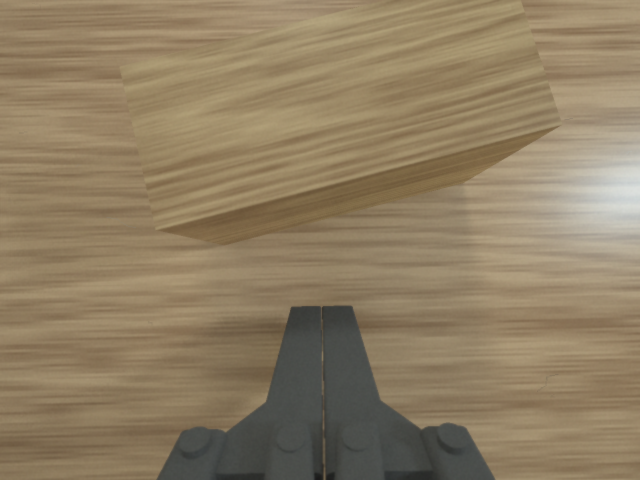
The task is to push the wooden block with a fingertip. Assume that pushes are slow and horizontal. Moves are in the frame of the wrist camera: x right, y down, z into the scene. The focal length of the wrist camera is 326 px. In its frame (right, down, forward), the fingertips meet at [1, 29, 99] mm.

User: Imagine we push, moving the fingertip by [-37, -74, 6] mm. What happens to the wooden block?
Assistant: It slides, and turns clockwise by about 55° (seen from above).

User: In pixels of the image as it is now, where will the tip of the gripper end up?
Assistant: [206, 98]

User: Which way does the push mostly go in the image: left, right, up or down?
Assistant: up

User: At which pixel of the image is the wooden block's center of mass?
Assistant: [334, 139]

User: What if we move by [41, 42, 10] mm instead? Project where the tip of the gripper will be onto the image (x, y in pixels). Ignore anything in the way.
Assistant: [443, 449]
